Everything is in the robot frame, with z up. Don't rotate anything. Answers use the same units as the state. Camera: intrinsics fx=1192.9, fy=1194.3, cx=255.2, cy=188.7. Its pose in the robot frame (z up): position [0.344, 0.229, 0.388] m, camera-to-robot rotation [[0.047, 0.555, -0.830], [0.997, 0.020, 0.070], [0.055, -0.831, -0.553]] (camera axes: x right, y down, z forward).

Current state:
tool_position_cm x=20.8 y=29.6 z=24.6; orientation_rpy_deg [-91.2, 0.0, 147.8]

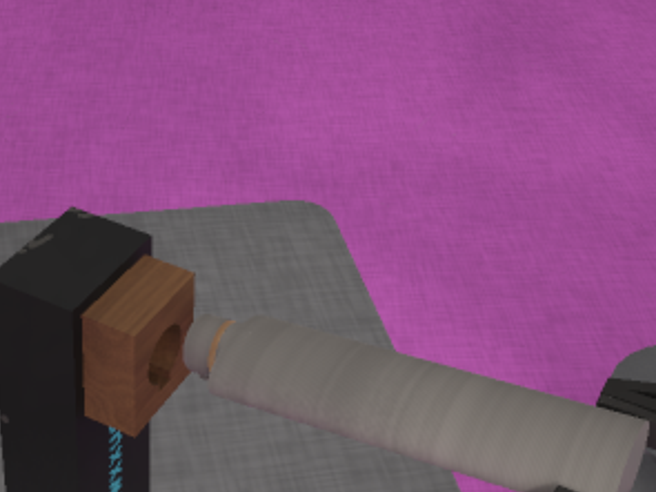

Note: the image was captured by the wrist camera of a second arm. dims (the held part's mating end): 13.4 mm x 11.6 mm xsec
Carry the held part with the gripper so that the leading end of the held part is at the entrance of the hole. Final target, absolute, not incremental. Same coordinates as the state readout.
x=20.4 y=29.0 z=23.9
